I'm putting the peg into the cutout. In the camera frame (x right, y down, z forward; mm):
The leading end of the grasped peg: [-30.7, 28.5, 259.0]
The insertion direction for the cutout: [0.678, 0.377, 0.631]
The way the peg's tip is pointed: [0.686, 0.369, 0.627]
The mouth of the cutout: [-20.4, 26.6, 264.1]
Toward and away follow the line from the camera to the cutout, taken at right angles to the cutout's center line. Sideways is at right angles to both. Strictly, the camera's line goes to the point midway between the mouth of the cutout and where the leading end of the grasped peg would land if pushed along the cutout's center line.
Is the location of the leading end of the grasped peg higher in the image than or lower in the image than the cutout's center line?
lower

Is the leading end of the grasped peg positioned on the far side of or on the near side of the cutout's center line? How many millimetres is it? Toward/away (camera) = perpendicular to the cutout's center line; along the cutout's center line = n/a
far side, 2.3 mm

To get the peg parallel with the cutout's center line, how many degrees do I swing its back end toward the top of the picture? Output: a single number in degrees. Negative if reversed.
1
